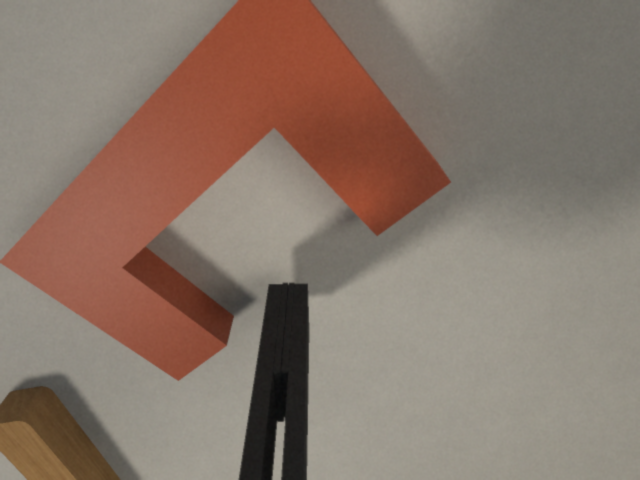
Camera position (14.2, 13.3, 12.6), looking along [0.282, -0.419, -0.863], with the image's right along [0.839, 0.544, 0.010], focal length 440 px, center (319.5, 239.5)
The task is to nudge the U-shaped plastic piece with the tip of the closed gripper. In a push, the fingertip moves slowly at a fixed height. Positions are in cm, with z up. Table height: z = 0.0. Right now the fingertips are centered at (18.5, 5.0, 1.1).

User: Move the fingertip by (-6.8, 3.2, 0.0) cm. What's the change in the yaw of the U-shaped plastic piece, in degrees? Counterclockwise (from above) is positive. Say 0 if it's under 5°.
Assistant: 0

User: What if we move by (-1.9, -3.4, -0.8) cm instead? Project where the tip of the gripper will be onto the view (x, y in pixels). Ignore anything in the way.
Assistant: (198, 332)
